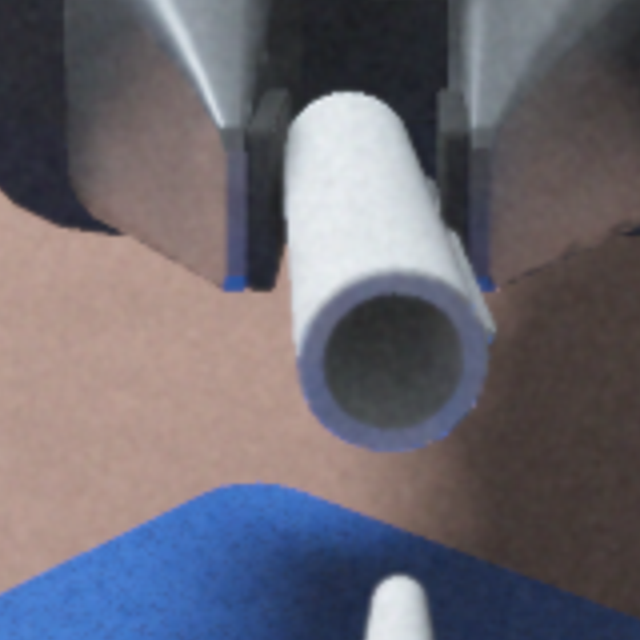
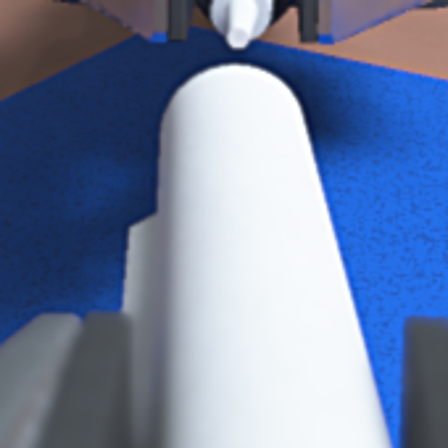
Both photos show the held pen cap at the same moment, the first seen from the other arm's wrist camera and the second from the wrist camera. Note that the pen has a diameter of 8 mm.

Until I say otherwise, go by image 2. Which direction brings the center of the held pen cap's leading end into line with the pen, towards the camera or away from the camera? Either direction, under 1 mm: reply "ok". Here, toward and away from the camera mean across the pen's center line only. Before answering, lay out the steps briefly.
Image 2: leading end at (232, 132), pen at (238, 37)
Image 1: leading end at (393, 361), pen at (400, 601)
Let g be the gap along the axis, d the offset away from image 2's camera, and s the offset to the right in image 2
s ≈ 0.4 mm
In image 2 it looks 8.2 mm out along the axis: 0.31 g + 0.95 d = 8.2
In image 1 it looks 14.2 mm out along the axis: 0.52 g - 0.85 d - 0.07 s = 14.2
Solving: g = 27.0 mm, d = -0.2 mm
So: ok

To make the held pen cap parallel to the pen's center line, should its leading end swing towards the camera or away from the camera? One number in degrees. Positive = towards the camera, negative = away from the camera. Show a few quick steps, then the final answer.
If it were straight, the held pen cap would be seen about 23° from end-on
It's seen about 25° from end-on
Its back end leans 25 - 23 = 2° away from the camera, so its leading end points towards the camera
So: -2

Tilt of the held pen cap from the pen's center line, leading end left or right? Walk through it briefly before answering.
Leading end at (232, 132)
30 mm back along its center line: (257, 355)
If it were straight, that would be at (212, 341)
The difference has a component of 46.5 px right
At about 16.92 px/mm, that's 46.5 / 16.92 = 2.7 mm
Its back end leans asin(2.7 / 30) = 5° that way, so its leading end points left
So: Left

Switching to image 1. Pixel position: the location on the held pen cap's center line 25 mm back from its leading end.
(366, 242)

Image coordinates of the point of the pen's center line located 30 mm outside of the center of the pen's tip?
(400, 346)

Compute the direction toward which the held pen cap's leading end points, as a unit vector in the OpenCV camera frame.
[0.09, 0.13, -0.99]

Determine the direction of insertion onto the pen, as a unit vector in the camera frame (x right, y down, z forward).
[0.00, 0.16, -0.99]

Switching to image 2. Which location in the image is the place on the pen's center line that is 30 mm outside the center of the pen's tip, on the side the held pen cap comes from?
(226, 150)

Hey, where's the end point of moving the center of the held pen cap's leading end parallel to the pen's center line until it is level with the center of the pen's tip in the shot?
(241, 35)

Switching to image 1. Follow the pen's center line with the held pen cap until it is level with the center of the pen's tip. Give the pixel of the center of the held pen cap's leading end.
(391, 596)
